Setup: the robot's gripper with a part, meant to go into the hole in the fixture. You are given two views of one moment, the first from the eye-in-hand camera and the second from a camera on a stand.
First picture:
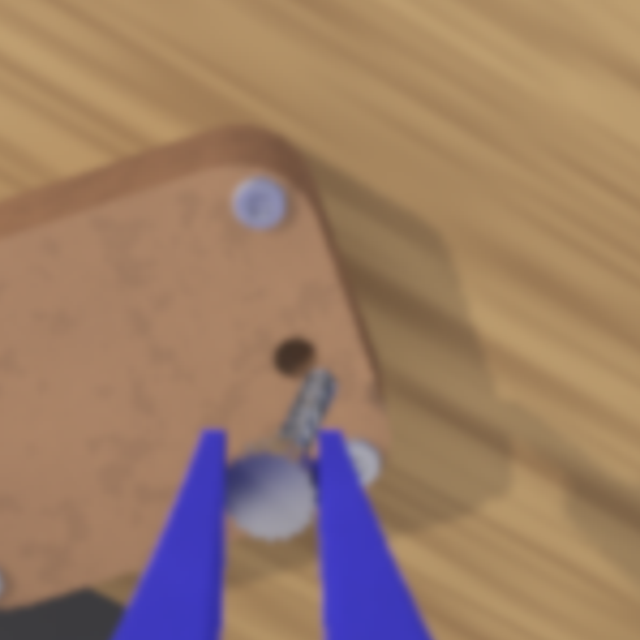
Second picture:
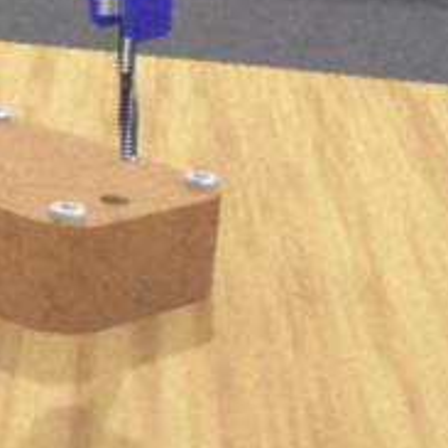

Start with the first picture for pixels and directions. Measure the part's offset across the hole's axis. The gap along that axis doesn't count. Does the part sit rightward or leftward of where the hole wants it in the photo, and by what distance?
Rightward, 2.8 mm

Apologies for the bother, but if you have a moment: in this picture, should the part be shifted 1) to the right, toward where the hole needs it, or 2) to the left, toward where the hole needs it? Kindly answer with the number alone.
2

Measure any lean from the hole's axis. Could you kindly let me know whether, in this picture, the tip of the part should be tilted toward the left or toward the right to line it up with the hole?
The tip should be tilted toward the left.

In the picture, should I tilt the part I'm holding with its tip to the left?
Yes

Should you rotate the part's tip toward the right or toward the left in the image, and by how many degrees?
Toward the left, 13°
